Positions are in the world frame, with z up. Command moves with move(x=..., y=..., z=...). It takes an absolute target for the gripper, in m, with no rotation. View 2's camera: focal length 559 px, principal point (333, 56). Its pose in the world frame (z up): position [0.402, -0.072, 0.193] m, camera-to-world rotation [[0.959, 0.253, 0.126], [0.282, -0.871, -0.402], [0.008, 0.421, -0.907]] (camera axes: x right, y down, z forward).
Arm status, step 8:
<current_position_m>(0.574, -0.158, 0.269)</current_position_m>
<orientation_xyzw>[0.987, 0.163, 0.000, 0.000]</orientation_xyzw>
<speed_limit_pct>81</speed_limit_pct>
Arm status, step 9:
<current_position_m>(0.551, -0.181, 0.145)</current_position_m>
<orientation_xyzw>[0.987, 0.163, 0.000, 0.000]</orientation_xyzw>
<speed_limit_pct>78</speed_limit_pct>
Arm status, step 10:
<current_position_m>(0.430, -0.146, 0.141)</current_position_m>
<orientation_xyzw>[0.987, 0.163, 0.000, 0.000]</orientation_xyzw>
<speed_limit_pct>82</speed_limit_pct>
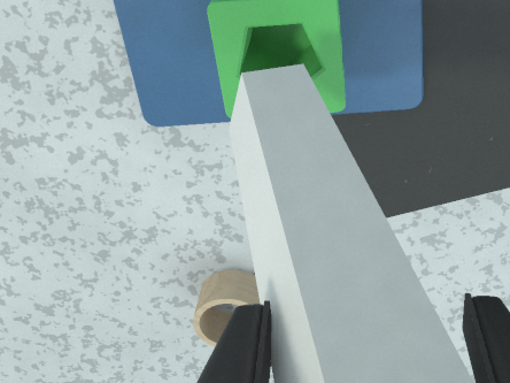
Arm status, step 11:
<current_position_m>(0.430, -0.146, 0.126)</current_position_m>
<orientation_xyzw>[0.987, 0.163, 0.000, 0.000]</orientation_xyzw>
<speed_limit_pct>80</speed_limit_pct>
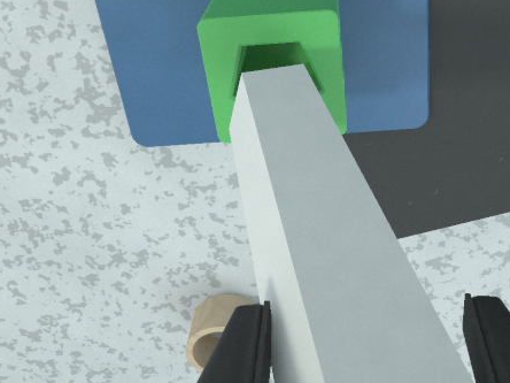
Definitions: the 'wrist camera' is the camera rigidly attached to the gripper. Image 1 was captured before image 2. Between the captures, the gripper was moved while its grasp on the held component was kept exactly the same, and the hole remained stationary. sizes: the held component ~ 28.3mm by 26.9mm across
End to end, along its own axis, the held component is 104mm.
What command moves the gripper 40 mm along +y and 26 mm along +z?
move(x=0.430, y=-0.106, z=0.152)

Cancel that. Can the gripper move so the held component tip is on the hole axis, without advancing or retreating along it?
move(x=0.429, y=-0.146, z=0.126)
